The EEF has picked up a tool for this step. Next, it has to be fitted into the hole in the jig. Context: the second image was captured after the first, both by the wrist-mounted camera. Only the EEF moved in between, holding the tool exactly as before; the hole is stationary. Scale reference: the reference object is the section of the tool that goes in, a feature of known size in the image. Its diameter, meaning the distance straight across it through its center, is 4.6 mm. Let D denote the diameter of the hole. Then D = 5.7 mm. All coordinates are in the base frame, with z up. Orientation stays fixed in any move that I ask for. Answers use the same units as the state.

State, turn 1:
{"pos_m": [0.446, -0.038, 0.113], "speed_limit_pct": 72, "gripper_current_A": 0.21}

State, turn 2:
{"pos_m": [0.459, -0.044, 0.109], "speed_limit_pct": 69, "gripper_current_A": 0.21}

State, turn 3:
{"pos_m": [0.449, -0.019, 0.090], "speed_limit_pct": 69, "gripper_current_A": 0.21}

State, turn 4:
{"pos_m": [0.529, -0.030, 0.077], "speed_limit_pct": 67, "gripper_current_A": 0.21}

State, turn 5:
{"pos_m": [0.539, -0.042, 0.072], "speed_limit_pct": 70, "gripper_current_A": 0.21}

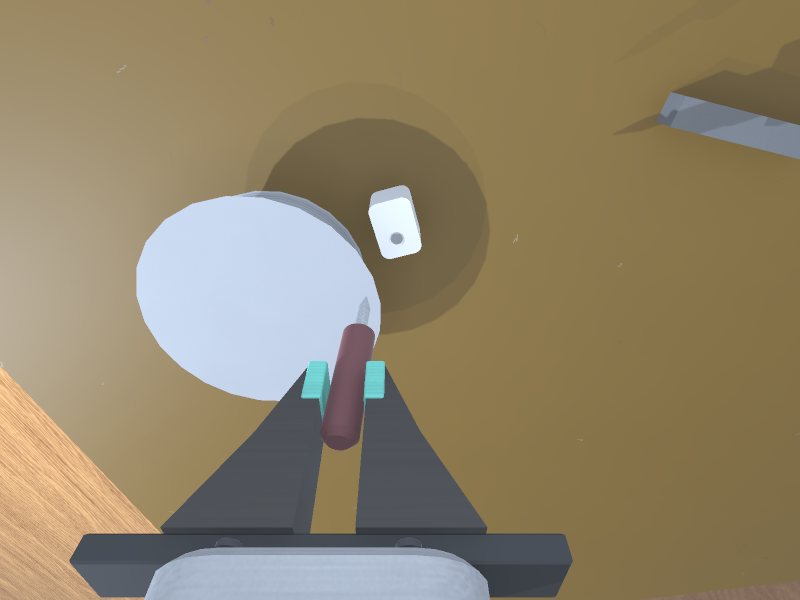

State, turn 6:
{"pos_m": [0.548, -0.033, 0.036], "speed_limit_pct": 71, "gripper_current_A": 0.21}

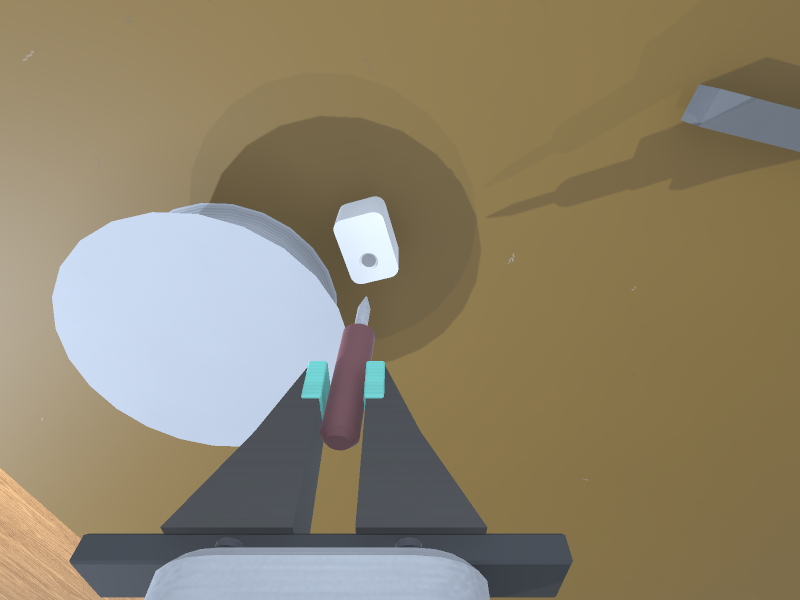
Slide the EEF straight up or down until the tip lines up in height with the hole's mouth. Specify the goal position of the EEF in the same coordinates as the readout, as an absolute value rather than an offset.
[0.548, -0.033, 0.023]
